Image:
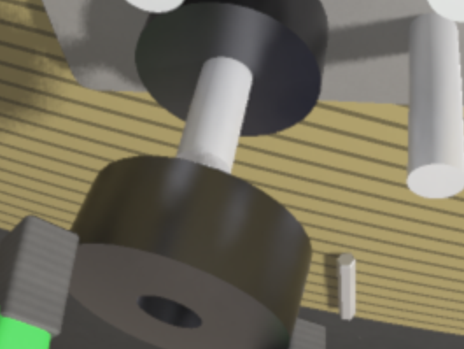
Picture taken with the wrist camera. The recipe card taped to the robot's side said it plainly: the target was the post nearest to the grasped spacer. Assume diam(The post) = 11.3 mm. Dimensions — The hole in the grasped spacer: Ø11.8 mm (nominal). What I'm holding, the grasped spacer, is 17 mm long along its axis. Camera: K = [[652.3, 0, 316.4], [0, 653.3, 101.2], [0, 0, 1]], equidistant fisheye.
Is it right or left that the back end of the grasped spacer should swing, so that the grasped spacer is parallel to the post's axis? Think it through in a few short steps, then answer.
Leading end at (199, 228)
10 mm back along its center line: (182, 275)
If it were straight, that would be at (188, 277)
The difference has a component of 6.3 px left
At about 5.74 px/mm, that's 6.3 / 5.74 = 1.1 mm
Its back end leans asin(1.1 / 10) = 6° that way, so its leading end points right
Answer: right

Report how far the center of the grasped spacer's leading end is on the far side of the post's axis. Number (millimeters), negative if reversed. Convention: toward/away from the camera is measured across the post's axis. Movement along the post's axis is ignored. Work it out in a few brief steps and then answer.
Leading end at (199, 228), post at (202, 168)
Gap along the axis ≈ 14.1 mm
Pushed straight on, it lands at (214, 166)
Its miss has a component of 4.5 px towards the camera
Scale that way ≈ 2.86 px/mm
Offset = 4.5 / 2.86 = 1.6 mm
Answer: -1.6

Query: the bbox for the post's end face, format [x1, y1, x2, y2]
[174, 150, 230, 184]

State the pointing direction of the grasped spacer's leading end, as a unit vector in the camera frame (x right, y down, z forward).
[0.21, -0.71, 0.67]

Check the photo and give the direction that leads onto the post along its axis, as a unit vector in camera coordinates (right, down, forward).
[0.10, -0.74, 0.66]

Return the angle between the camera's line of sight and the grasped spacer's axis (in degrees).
62

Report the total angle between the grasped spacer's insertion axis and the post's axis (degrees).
6
